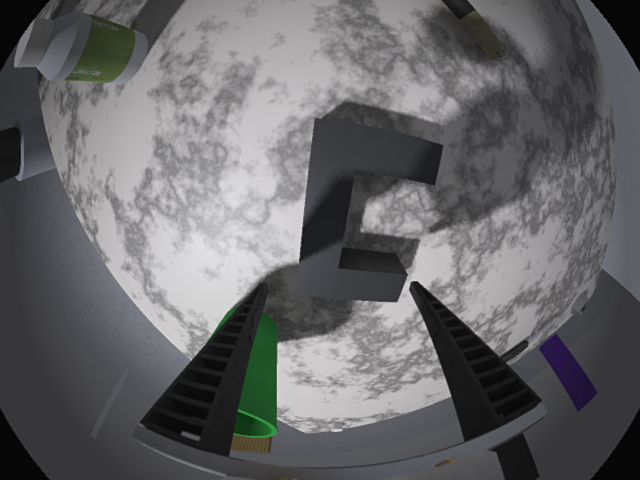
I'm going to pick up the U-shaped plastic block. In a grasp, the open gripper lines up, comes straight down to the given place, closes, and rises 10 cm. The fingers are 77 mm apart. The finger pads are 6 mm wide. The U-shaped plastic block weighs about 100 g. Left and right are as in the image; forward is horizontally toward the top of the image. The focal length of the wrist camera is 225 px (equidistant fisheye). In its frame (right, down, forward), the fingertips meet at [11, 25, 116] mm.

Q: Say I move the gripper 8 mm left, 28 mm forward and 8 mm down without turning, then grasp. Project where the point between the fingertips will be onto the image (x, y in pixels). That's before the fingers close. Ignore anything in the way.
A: [326, 232]

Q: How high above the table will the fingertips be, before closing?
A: 32 mm

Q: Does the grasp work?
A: No.

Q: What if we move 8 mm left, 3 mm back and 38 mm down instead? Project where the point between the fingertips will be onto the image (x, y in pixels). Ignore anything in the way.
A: [324, 256]

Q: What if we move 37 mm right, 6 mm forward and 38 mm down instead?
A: [391, 245]

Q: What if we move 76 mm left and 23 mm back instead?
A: [217, 313]

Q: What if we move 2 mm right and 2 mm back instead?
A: [345, 291]

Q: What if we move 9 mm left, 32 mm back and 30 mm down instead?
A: [323, 298]

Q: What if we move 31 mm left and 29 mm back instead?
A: [286, 324]

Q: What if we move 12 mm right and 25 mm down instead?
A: [357, 263]
